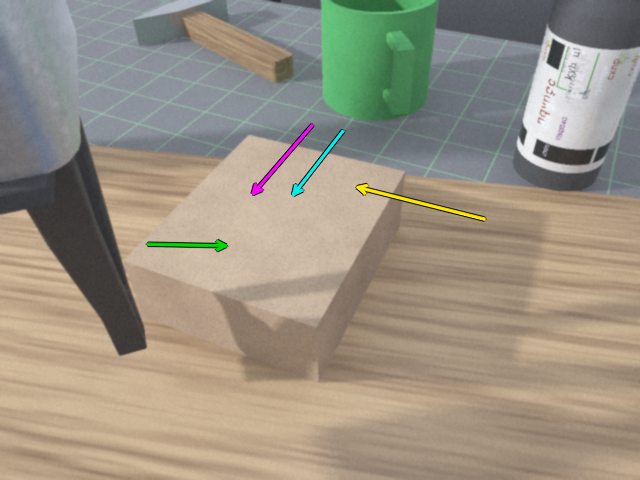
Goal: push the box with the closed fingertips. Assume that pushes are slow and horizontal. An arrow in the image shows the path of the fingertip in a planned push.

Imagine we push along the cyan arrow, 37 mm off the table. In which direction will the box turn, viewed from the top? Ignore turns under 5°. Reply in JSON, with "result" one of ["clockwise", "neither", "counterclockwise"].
{"result": "neither"}
